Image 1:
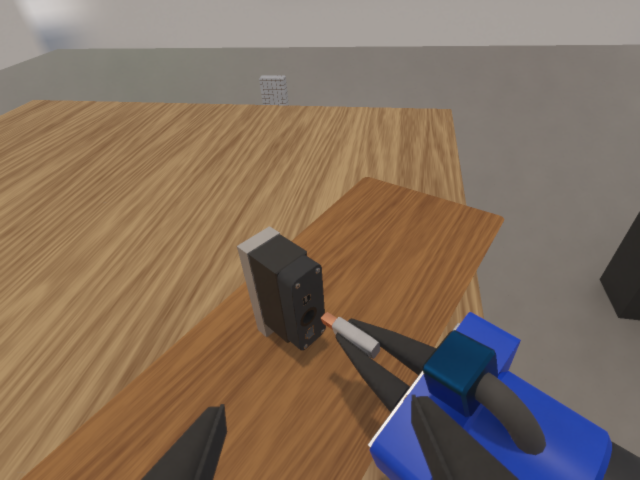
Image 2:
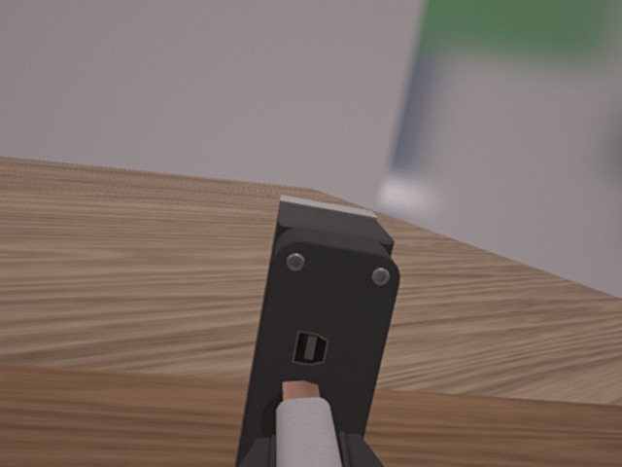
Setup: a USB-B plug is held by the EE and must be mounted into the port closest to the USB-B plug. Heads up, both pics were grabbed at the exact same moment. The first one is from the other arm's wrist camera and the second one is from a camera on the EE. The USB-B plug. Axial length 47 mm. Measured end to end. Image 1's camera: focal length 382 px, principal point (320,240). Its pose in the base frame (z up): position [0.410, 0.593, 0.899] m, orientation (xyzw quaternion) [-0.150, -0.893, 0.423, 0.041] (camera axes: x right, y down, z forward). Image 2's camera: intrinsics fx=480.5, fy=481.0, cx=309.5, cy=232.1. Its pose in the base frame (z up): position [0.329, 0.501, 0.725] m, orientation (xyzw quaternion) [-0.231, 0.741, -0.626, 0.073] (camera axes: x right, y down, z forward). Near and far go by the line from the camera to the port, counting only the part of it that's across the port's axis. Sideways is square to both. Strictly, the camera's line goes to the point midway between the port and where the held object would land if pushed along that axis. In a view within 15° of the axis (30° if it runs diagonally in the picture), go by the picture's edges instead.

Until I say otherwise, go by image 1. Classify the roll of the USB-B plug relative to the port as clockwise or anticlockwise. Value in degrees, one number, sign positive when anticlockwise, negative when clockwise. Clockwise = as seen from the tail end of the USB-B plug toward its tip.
12
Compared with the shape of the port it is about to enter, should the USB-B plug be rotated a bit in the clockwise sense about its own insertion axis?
Yes
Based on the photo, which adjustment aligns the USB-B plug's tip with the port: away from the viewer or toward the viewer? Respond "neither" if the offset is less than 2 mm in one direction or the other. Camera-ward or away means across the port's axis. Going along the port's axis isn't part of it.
neither
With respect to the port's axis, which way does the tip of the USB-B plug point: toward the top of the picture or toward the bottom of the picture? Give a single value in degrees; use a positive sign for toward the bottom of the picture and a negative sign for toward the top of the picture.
3
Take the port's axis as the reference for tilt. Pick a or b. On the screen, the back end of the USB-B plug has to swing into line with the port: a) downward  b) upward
a
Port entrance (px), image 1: (306,299)
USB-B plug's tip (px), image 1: (324,317)
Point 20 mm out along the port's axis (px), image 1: (325,312)
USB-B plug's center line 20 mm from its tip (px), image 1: (345,330)
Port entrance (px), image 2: (310,349)
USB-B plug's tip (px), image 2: (300,397)
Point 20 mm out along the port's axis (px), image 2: (313,390)
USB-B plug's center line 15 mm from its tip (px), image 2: (305,441)
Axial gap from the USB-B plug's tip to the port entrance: 22 mm
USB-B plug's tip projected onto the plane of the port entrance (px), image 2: (299,350)
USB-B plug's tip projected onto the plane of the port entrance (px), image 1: (304,302)
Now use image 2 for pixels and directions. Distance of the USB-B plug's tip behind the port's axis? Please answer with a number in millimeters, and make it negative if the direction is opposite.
0
